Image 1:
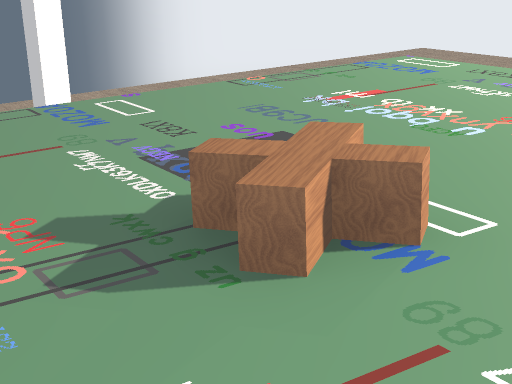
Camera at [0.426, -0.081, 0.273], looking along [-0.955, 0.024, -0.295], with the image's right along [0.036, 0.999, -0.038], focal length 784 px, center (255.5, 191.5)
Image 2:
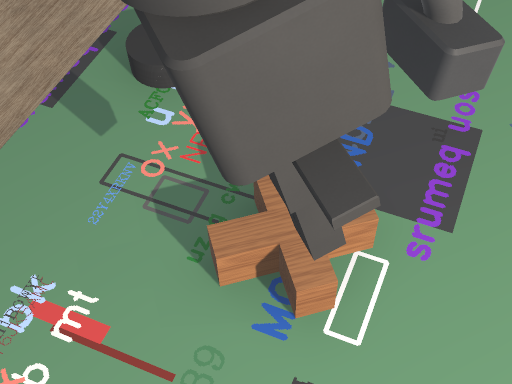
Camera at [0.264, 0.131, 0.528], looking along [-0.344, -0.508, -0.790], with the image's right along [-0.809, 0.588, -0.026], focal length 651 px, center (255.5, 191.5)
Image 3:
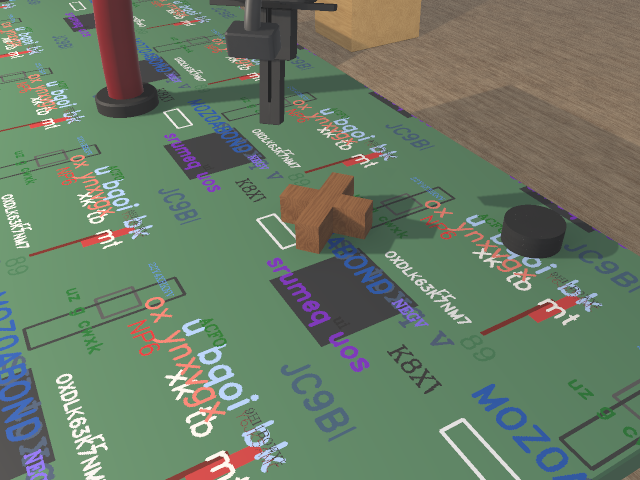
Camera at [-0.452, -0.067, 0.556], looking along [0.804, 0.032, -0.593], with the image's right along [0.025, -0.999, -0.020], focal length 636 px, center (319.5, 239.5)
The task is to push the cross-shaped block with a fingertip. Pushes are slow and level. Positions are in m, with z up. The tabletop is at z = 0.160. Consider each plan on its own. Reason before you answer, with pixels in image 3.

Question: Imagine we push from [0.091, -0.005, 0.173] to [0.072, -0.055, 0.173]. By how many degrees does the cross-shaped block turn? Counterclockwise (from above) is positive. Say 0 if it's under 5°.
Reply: Center of mass: [326, 211]
Path: [280, 226] to [328, 237]
Looking along the push, its line passes 0.038 m right of the center of mass.
Pushing on the right turns it counterclockwise.
Answer: 38

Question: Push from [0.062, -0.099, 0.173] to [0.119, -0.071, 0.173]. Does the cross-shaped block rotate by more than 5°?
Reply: Center of mass: [326, 211]
Path: [372, 242] to [344, 211]
Looking along the push, its line passes 0.020 m right of the center of mass.
Pushing on the right turns it counterclockwise.
Answer: Yes

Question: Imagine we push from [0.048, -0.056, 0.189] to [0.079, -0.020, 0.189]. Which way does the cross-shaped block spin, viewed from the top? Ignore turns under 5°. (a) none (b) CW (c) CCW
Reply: Center of mass: [326, 211]
Path: [329, 238] to [294, 220]
Looking along the push, its line passes 0.047 m left of the center of mass.
Pushing on the left turns it clockwise.
Answer: b
